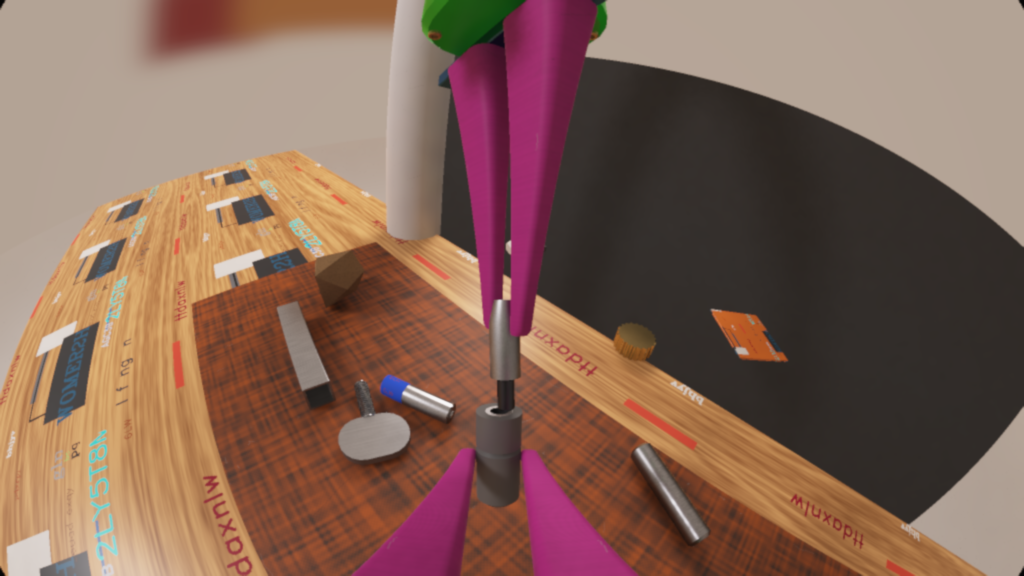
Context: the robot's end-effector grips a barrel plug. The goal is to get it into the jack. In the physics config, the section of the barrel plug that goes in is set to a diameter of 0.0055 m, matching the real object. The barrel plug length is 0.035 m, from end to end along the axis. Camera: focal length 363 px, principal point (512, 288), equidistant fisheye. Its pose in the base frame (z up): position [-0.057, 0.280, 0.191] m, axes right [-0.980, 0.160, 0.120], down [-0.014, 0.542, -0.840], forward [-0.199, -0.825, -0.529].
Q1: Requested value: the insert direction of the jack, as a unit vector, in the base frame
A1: [0.00, 0.50, -0.87]
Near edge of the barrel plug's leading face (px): (506, 411)
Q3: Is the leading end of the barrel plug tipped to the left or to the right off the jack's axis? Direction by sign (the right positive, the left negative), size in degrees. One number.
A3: 2
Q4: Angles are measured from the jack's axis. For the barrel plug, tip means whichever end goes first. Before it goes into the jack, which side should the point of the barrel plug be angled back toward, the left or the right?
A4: It should be angled back toward the left.
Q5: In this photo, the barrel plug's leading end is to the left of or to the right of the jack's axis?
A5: Right
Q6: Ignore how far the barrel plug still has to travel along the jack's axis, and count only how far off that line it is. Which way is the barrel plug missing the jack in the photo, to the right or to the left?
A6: It's missing it to the right.
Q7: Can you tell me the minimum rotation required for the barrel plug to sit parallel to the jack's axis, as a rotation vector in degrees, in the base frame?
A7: [-4, -1, -1]
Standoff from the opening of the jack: 1.0 mm
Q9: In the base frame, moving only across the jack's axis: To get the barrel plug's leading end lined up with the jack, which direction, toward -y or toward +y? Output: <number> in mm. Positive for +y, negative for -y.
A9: -1.4
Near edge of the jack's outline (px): (499, 414)
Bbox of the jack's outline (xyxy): [489, 407, 508, 414]
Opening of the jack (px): (499, 411)
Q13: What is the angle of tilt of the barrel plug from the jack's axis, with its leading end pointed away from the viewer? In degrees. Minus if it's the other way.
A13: -3
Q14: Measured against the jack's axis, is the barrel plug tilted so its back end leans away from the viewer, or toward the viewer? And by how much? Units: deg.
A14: Away, 3°
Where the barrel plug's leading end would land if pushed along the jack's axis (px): (506, 412)
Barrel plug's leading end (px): (506, 409)
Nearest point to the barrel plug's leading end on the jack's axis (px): (499, 408)
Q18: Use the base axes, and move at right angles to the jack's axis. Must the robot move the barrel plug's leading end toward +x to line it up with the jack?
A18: Yes
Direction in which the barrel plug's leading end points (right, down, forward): [0.02, 1.00, -0.01]
